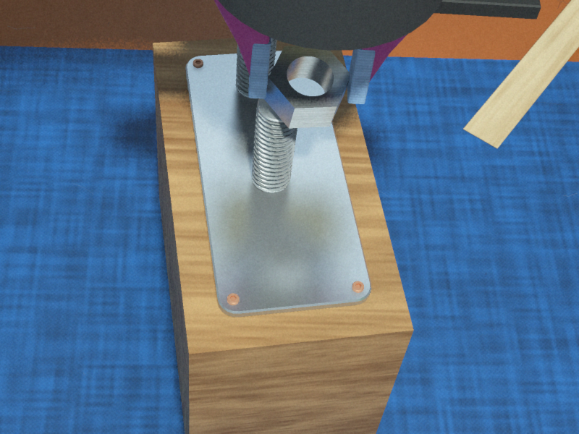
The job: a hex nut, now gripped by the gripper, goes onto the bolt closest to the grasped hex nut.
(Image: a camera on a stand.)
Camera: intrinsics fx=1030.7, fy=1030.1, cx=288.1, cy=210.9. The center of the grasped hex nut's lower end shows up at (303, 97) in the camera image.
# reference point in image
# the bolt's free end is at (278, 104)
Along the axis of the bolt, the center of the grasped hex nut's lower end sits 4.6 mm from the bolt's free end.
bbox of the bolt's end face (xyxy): [258, 89, 298, 119]
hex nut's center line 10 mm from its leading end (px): (308, 81)
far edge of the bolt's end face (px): (280, 89)
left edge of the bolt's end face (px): (258, 102)
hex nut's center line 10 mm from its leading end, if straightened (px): (306, 78)
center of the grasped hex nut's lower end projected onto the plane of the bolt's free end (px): (302, 105)

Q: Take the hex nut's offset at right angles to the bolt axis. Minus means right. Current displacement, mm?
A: -9 mm

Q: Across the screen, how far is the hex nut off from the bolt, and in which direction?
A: 9 mm to the right

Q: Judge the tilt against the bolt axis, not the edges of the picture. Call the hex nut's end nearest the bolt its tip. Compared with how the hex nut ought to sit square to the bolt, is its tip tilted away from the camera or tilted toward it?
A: Away from the camera

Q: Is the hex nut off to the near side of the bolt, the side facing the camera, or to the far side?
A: far

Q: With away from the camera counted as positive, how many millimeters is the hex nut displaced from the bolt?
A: 1 mm

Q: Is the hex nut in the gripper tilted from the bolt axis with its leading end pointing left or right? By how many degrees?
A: 5° left

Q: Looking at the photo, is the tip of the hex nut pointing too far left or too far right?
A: It's pointing too far left.
